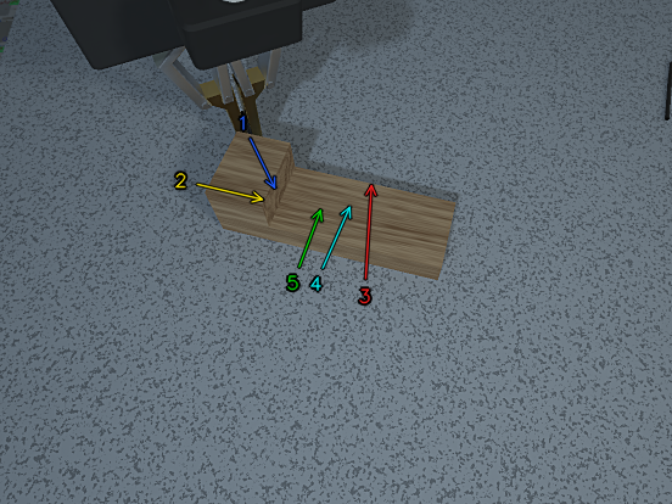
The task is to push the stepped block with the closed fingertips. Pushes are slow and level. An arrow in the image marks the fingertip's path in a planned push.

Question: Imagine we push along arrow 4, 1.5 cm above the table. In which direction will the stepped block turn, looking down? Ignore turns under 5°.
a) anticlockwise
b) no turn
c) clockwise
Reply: a
